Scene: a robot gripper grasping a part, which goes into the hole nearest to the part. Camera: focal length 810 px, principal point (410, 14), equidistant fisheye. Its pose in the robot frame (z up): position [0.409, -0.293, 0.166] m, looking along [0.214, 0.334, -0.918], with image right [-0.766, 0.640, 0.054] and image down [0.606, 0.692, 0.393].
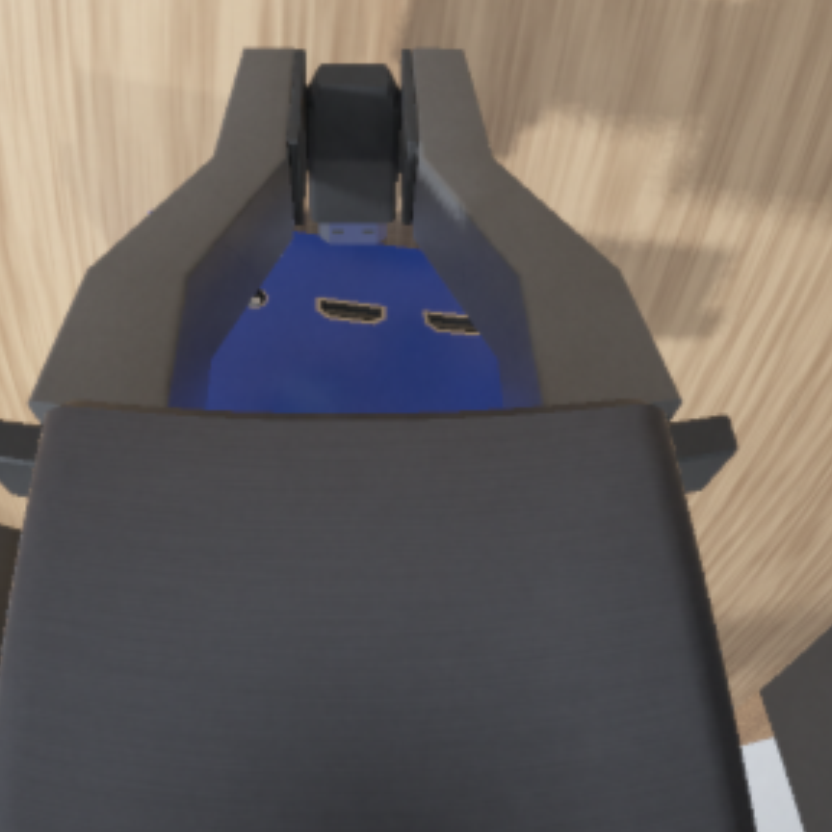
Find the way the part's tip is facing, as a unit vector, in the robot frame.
[0.65, 0.73, -0.22]

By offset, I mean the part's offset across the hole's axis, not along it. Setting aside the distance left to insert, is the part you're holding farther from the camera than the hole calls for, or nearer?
Nearer

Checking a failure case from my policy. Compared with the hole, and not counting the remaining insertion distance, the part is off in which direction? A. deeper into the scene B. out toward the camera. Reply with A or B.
B

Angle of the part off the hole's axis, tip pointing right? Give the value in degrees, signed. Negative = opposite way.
8

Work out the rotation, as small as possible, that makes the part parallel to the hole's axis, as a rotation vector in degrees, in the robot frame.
[8, -10, -10]

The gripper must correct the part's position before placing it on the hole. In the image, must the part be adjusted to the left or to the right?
To the right

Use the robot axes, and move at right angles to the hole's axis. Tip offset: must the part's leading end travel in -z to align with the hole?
Yes

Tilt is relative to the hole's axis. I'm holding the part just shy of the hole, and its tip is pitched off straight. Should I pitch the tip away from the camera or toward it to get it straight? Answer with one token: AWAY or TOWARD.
TOWARD

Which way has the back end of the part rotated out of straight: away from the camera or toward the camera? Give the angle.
Toward the camera, 14°
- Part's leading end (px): (353, 236)
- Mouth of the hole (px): (350, 311)
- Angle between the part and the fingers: 90 deg
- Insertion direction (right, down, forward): [-0.21, 0.90, 0.37]
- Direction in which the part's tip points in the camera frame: [-0.05, 0.81, 0.58]
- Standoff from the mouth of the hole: 23.6 mm
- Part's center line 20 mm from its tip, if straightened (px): (371, 159)
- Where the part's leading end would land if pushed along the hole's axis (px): (335, 314)
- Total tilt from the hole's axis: 16 deg
